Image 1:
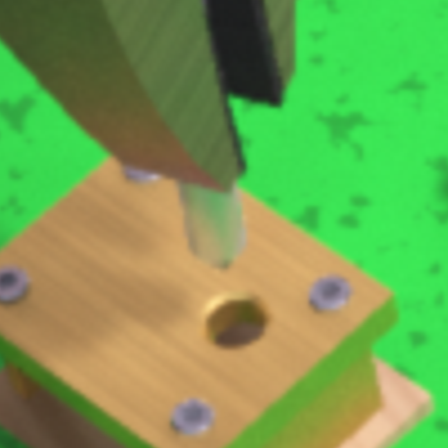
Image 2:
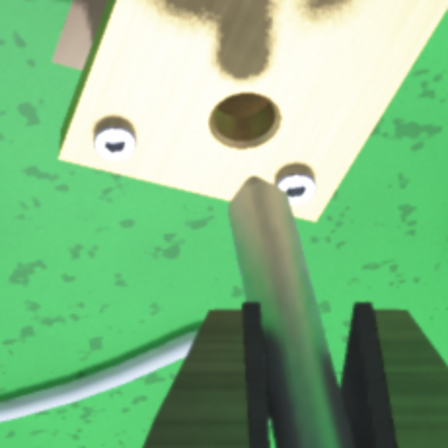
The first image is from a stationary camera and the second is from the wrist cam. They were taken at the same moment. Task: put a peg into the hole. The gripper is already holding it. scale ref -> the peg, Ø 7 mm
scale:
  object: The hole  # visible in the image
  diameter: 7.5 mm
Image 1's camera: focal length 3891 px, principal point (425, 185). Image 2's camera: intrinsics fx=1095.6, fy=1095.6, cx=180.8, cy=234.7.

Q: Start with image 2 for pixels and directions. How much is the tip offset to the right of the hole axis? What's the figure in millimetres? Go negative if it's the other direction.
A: +0.1
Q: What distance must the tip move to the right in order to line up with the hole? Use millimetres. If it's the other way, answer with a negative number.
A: -0.1
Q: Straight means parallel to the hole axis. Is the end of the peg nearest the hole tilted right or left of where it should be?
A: left
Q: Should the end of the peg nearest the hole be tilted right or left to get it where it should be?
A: right
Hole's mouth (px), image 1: (234, 320)
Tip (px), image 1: (222, 265)
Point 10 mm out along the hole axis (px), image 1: (222, 269)
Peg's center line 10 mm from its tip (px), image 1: (211, 208)
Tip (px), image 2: (253, 181)
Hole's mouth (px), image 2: (244, 121)
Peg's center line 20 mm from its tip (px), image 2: (284, 314)
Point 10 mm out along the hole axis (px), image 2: (251, 176)
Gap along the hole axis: 10.8 mm
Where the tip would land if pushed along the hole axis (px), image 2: (245, 121)
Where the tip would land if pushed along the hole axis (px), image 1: (235, 319)
